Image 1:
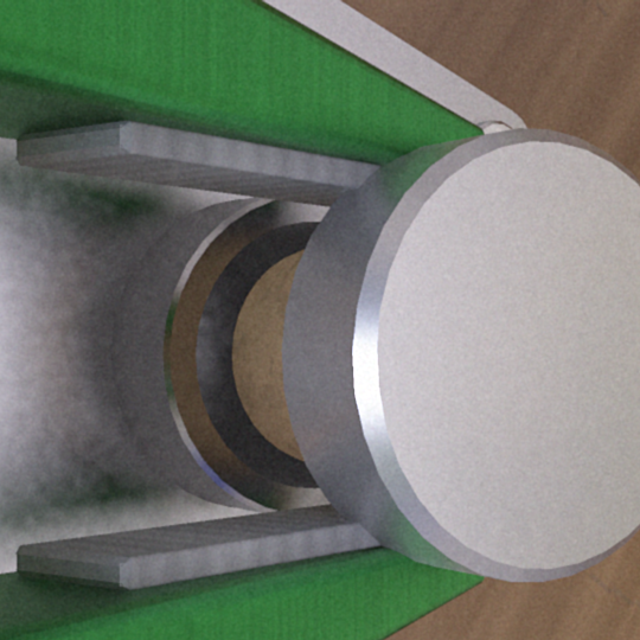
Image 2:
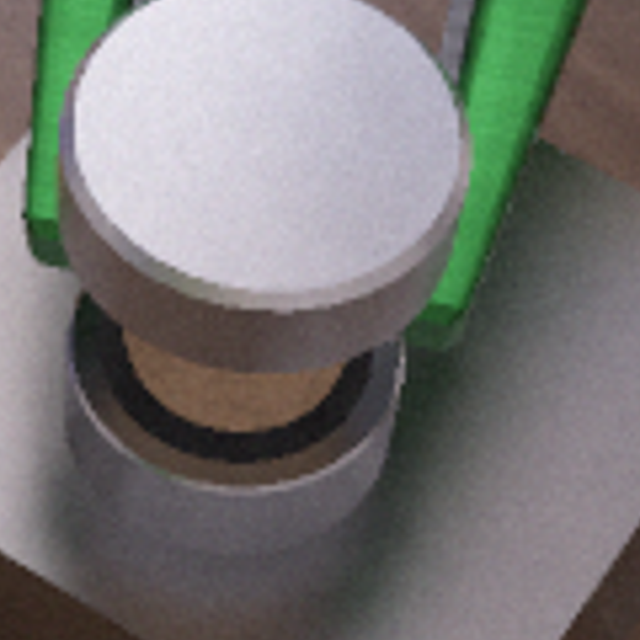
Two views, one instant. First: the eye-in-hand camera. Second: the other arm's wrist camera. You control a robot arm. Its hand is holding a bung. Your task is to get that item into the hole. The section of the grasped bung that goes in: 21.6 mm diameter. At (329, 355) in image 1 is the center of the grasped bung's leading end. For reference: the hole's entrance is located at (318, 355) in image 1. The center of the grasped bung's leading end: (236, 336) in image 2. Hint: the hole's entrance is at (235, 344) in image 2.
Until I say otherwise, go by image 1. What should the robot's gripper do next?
It's lined up and straight, so push it straight in.
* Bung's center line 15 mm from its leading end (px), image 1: (436, 355)
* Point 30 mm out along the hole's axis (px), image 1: (553, 360)
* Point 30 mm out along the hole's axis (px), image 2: (262, 124)
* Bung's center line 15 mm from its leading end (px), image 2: (251, 231)
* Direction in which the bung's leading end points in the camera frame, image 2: [-0.01, 0.56, 0.83]
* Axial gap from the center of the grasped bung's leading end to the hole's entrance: 1 mm
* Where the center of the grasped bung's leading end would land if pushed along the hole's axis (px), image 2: (234, 345)
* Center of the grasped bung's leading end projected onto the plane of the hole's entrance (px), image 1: (320, 355)
